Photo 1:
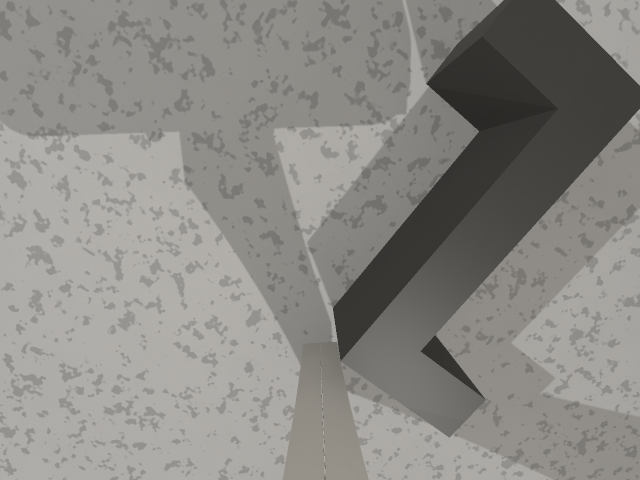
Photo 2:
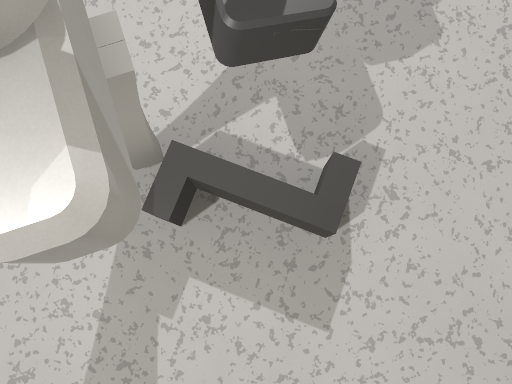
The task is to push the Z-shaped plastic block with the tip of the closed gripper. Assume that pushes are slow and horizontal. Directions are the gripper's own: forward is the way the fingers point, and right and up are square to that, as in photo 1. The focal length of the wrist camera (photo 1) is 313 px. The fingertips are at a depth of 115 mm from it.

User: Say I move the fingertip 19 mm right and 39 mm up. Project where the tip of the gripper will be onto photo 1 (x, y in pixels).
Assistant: (371, 255)

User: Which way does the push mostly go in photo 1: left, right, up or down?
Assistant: up

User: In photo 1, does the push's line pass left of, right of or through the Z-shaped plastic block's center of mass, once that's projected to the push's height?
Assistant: Left of it

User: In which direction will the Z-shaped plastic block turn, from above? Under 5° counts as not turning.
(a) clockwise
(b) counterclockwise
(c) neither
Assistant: a

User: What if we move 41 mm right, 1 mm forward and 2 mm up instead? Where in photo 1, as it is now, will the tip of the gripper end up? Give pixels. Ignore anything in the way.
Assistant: (429, 351)

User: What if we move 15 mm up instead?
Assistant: (319, 323)
